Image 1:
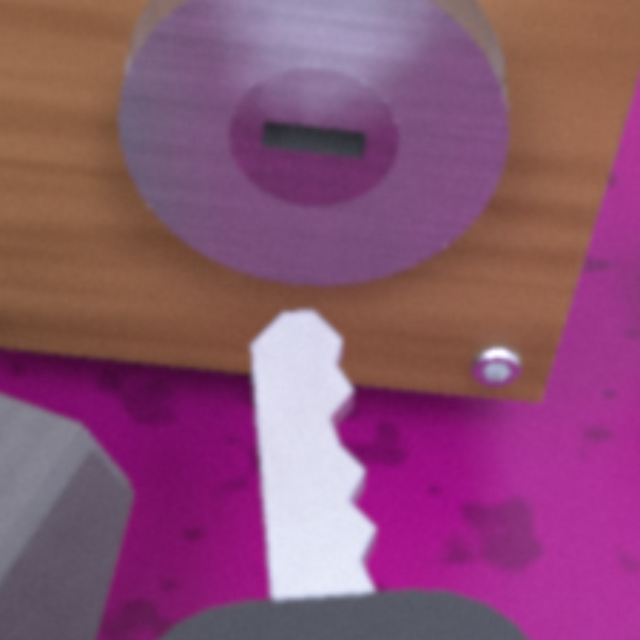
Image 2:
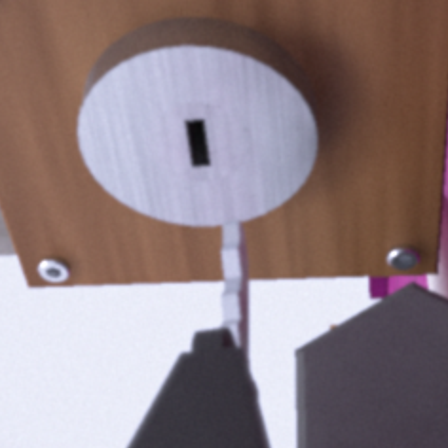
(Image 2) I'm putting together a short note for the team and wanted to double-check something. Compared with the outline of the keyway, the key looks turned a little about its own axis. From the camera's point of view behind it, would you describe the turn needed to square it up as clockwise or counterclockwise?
Clockwise
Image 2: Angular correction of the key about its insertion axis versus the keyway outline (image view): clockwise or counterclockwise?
clockwise
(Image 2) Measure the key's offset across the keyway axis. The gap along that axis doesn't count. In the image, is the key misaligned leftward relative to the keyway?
No
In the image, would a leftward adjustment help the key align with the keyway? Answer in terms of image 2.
Yes
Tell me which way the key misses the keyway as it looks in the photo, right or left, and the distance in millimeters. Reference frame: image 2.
Right, 5.2 millimeters
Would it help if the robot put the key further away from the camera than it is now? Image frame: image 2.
Yes
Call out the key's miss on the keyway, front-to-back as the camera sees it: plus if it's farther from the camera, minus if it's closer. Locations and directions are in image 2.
-0.7 mm
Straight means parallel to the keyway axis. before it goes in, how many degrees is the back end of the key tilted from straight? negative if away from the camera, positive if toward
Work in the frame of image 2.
+7.2°
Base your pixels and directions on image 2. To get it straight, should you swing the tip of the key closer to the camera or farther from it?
closer
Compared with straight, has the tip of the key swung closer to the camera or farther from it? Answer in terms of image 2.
farther
